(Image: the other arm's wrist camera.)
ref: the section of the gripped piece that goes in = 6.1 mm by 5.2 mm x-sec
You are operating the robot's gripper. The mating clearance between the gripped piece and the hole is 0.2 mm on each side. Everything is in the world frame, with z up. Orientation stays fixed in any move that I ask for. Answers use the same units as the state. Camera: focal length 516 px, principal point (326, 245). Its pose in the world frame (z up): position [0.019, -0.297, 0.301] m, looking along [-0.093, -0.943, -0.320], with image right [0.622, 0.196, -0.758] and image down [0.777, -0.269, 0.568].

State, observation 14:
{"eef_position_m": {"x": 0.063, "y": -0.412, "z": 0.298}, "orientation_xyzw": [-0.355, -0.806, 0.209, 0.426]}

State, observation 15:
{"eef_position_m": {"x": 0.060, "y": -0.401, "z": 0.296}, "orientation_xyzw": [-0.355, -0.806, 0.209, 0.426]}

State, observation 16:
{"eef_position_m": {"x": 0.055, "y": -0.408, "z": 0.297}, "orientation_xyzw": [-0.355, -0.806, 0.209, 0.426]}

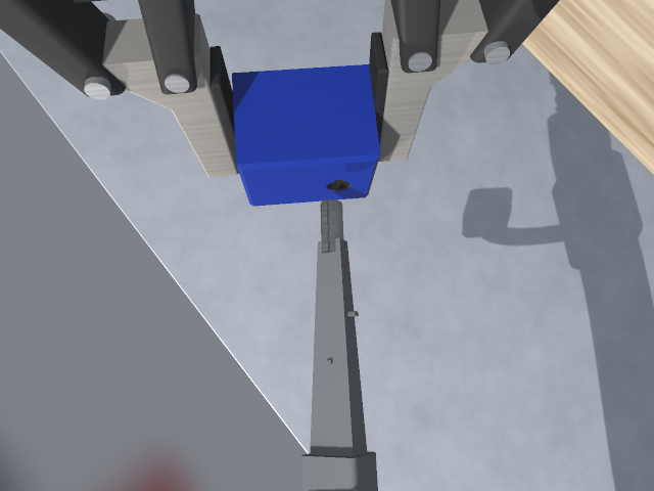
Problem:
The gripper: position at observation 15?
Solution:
{"x": 0.060, "y": -0.401, "z": 0.296}
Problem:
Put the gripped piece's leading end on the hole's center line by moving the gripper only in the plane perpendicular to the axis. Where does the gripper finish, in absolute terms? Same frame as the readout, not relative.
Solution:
{"x": 0.056, "y": -0.409, "z": 0.295}
